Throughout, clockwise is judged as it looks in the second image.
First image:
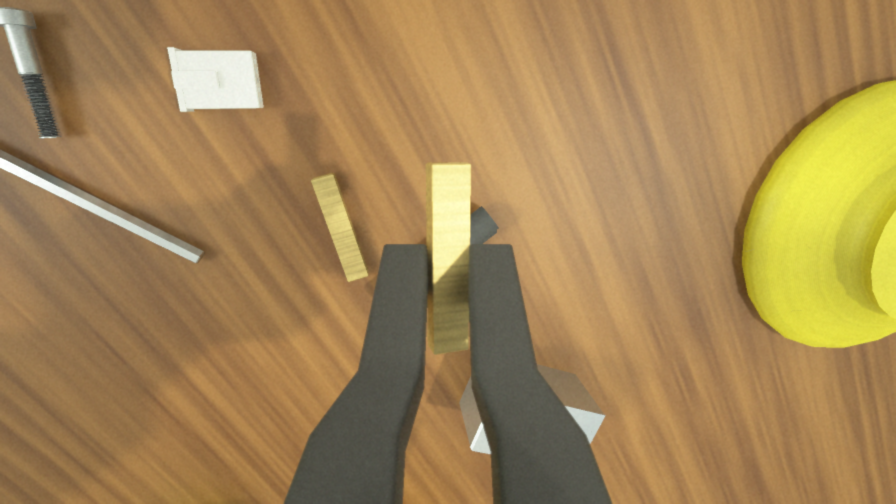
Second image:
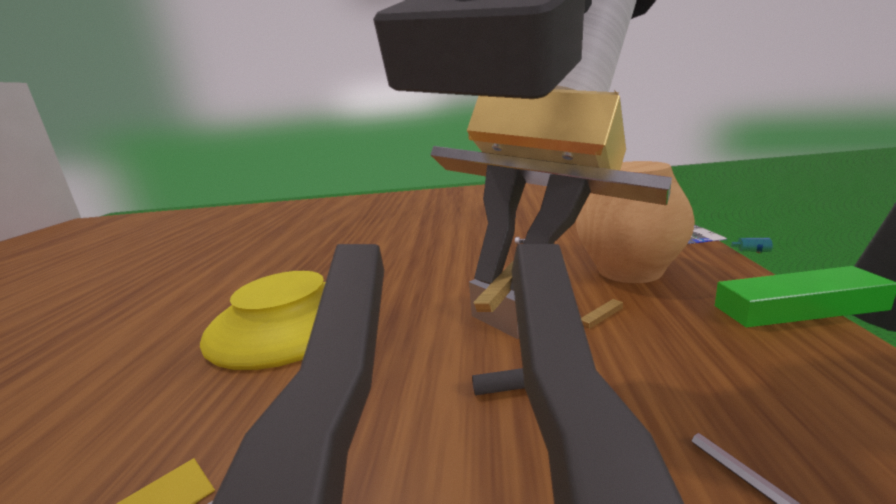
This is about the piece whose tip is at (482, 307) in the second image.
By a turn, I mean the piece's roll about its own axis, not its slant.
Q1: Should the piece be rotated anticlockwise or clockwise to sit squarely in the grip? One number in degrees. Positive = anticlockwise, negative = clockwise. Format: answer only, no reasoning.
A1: -19
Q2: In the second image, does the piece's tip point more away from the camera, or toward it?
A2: toward
